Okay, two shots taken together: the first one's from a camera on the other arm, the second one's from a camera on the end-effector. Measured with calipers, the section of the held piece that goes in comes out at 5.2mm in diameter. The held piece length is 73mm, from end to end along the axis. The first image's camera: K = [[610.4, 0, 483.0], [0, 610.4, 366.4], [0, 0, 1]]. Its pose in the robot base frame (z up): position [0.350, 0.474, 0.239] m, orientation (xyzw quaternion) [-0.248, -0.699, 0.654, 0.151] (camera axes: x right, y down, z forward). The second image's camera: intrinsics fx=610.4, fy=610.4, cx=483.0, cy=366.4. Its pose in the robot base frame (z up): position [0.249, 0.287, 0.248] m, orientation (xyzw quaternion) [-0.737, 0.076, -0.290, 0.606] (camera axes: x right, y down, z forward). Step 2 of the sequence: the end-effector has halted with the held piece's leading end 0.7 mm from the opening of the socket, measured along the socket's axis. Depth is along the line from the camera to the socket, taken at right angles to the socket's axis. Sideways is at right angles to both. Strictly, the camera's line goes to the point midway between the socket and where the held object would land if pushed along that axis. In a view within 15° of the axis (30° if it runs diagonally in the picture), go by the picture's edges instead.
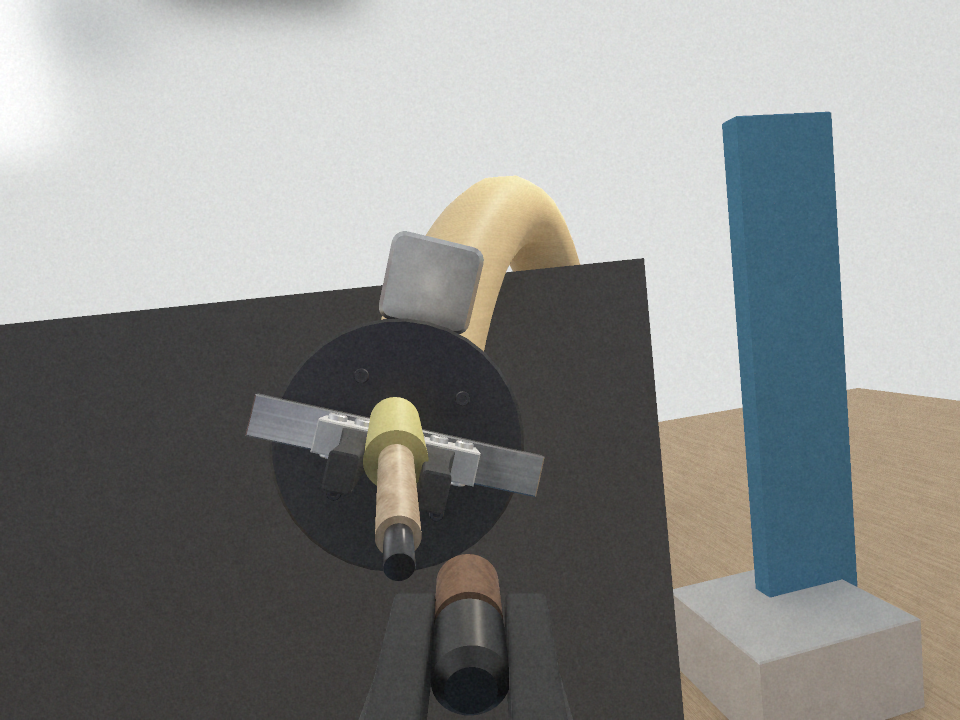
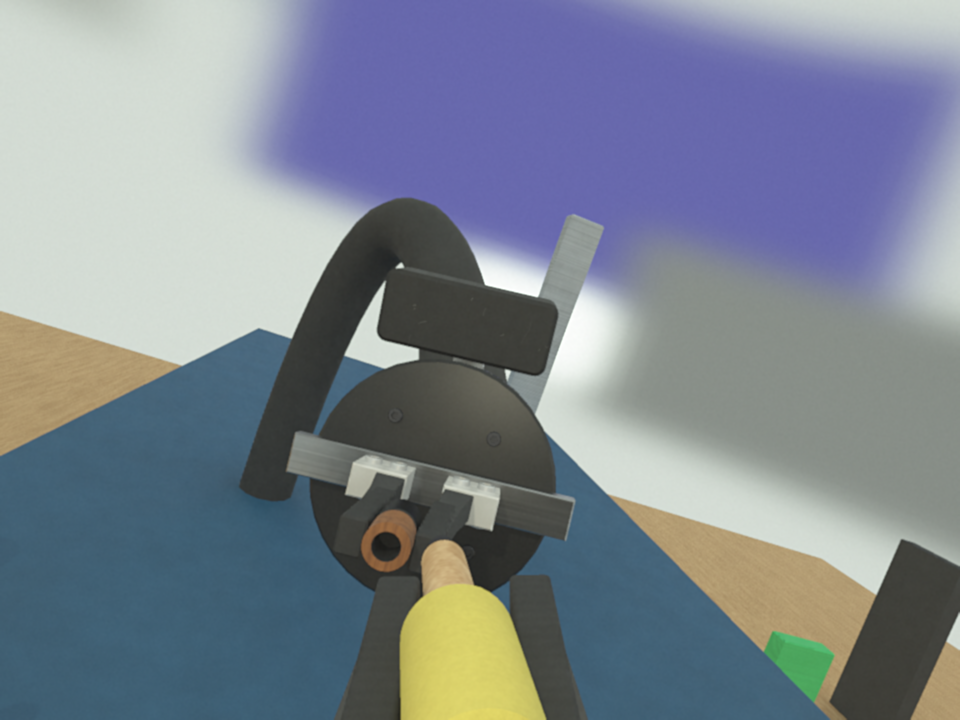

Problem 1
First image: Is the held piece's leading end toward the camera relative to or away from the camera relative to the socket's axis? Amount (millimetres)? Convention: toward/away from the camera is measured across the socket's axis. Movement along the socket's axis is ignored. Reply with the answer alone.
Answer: 1.7 mm toward

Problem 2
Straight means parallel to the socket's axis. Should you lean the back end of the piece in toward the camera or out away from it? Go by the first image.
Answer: away

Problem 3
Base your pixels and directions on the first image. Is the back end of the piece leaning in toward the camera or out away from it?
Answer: toward

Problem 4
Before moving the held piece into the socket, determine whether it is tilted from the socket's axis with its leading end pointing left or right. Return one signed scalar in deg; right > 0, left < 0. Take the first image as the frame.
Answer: 6

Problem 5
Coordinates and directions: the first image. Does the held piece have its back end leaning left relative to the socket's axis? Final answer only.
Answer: Yes
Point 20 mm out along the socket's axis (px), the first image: (465, 525)
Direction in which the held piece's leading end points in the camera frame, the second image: [-0.12, 0.02, 0.99]
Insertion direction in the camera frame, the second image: [-0.01, 0.00, 1.00]
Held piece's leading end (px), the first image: (399, 567)
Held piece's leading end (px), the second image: (441, 547)
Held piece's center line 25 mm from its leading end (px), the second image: (448, 590)
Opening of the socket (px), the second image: (386, 546)
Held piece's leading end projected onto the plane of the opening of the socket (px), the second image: (441, 546)

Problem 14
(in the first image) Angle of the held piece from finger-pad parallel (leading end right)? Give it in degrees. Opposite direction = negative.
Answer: 6
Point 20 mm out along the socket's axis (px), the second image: (367, 581)
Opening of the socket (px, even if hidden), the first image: (467, 582)
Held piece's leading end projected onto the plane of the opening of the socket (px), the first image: (398, 569)

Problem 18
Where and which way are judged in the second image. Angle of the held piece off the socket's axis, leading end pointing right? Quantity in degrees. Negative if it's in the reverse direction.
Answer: -6

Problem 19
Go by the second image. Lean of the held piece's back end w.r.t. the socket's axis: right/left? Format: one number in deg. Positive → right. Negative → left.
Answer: 6
